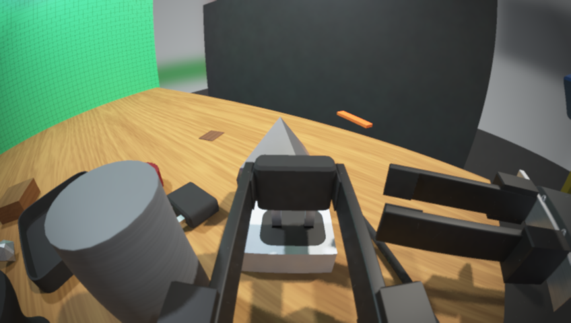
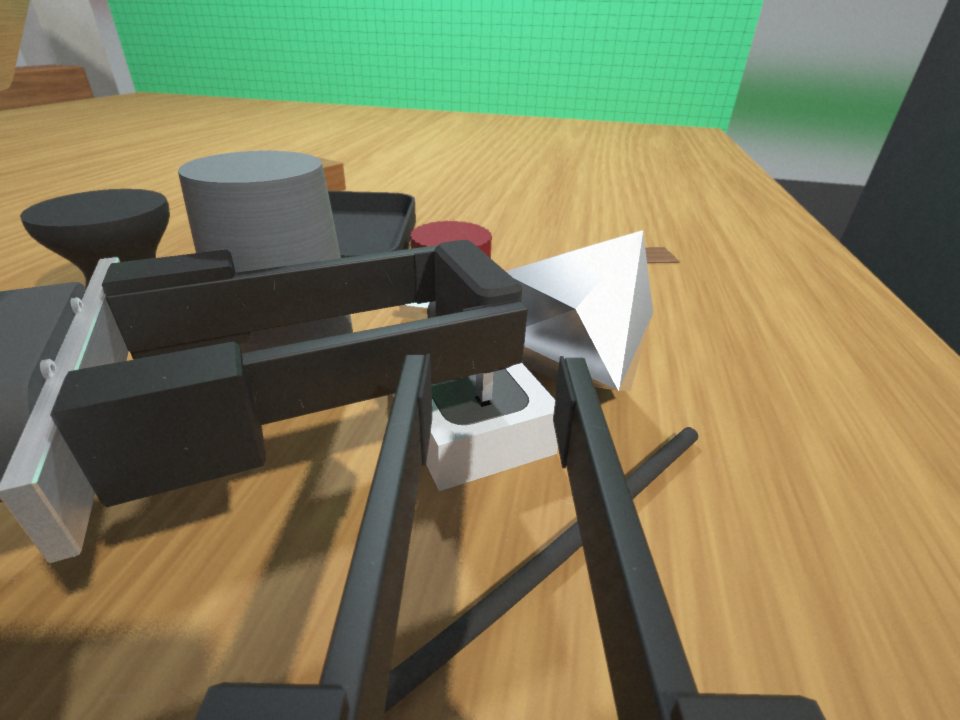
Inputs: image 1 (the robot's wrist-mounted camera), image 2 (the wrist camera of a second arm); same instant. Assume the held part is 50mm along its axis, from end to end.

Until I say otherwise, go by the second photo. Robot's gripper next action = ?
It's lined up and straight, so push it straight in.

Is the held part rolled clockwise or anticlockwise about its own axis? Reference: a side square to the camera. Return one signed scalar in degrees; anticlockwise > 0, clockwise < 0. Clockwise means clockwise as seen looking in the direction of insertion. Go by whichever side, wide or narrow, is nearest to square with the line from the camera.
25
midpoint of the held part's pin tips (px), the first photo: (292, 224)
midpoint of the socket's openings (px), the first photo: (292, 226)
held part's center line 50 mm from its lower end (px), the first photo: (295, 161)
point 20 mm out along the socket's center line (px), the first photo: (293, 204)
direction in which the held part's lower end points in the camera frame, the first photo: [-0.01, 0.86, 0.51]
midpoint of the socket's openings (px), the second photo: (471, 384)
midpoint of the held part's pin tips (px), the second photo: (472, 380)
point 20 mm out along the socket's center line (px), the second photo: (472, 341)
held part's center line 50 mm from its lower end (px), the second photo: (475, 263)
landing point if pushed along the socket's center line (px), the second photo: (471, 384)
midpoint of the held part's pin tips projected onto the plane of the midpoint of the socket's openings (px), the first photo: (292, 225)
